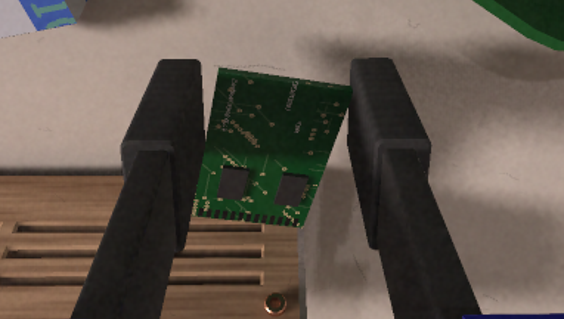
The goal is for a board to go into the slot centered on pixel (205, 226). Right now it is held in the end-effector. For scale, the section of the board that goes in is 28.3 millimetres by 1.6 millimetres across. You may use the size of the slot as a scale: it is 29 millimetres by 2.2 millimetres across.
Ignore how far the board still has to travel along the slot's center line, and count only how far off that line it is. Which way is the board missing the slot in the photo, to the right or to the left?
It's missing it to the right.
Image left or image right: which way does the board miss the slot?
Image right
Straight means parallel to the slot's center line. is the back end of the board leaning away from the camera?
no
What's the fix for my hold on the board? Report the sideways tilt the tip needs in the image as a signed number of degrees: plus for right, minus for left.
11°
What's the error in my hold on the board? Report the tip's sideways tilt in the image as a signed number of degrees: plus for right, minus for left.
-11°
